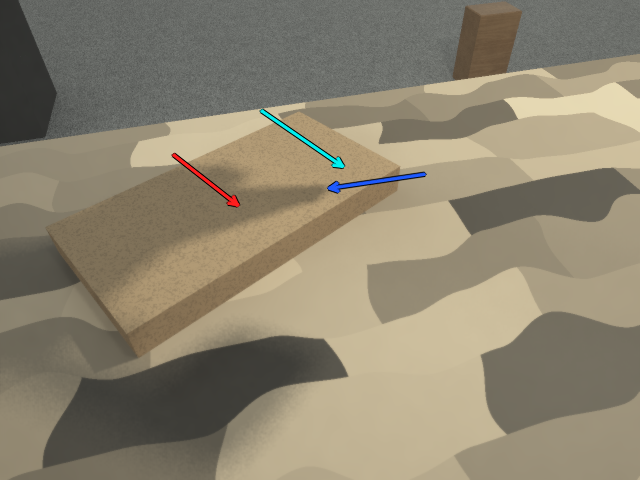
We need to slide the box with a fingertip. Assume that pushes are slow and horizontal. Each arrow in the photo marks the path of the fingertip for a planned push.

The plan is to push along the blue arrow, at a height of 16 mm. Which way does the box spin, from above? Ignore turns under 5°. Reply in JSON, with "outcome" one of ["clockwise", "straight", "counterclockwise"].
{"outcome": "counterclockwise"}
